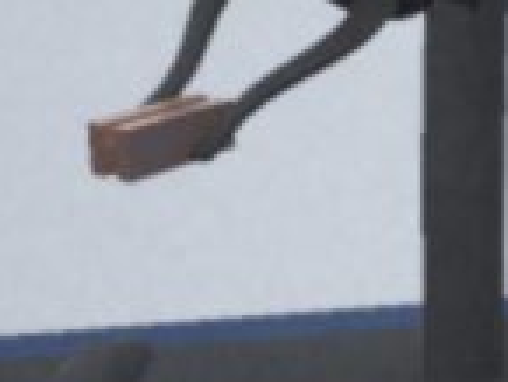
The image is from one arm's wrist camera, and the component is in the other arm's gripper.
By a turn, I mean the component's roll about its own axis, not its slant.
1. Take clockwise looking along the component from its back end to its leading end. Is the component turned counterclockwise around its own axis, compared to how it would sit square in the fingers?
no
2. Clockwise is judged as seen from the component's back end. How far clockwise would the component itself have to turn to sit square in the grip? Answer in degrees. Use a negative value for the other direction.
-13
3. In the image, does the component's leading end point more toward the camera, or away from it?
toward
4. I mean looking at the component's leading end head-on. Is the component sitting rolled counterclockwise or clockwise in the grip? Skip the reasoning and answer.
counterclockwise
